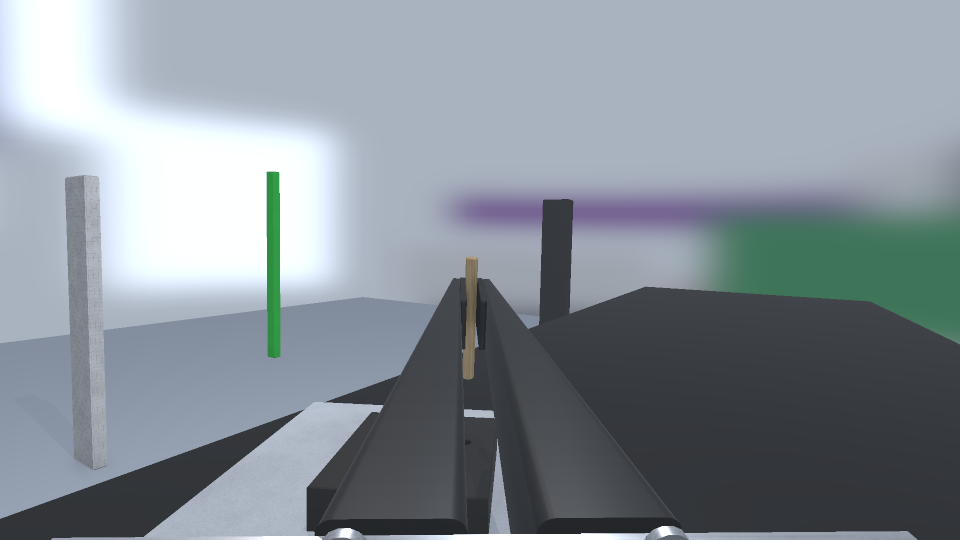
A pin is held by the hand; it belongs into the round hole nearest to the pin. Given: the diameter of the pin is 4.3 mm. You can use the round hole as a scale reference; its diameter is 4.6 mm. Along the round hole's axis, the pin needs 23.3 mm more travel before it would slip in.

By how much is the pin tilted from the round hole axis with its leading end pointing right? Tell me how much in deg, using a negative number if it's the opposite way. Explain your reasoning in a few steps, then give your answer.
Leading end at (467, 376)
30 mm back along its center line: (470, 300)
If it were straight, that would be at (469, 296)
The difference has a component of 1.1 px right
At about 2.75 px/mm, that's 1.1 / 2.75 = 0.4 mm
Its top leans asin(0.4 / 30) = 1° that way, so its leading end points left
=> -1

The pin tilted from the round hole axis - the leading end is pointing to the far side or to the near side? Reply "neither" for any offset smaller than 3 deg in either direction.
far side

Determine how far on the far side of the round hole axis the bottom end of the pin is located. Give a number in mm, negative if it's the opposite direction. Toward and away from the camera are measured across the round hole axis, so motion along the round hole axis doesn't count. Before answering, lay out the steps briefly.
Leading end at (467, 376), round hole at (464, 442)
Gap along the axis ≈ 23.3 mm
Pushed straight in, it lands at (466, 437)
Its miss has a component of 4.8 px to the far side
Scale that way ≈ 1.14 px/mm
Offset = 4.8 / 1.14 = 4.2 mm
=> +4.2
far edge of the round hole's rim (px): (464, 439)
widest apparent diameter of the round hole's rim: 12 px
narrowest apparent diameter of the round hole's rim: 5 px
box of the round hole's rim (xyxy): [458, 439, 470, 444]
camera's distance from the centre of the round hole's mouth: 18.3 cm
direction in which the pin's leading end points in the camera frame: [-0.04, 0.97, 0.25]
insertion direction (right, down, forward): [-0.02, 1.00, 0.06]
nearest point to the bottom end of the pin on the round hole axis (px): (466, 379)
